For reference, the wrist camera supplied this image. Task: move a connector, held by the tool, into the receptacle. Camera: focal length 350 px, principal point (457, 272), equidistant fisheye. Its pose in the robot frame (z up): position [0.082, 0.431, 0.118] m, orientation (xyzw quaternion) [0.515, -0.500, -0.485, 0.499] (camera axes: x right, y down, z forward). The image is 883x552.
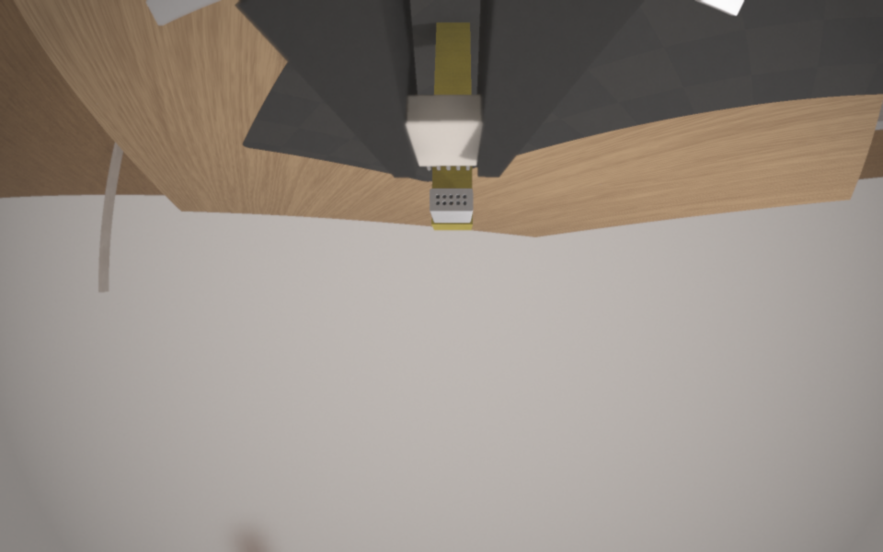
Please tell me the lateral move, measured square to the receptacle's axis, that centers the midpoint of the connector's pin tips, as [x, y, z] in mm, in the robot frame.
[0.0, -0.1, 0.2]
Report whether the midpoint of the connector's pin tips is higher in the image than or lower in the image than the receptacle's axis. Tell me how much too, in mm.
0.2 mm higher
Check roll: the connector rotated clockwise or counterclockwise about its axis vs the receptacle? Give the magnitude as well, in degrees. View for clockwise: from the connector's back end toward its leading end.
0.0 deg
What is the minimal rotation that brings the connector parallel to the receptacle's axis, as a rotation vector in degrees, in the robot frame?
[0, 0, 0]
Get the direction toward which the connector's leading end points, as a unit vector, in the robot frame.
[-1.00, -0.03, 0.00]
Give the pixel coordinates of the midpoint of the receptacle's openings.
(451, 199)
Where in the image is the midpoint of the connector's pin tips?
(448, 164)
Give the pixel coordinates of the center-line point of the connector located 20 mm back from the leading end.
(446, 133)
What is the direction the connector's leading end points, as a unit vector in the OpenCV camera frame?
[0.00, 0.03, 1.00]
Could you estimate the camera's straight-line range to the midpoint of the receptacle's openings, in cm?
13.2 cm
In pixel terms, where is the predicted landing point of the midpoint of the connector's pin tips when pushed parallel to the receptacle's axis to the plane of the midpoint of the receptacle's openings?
(451, 199)
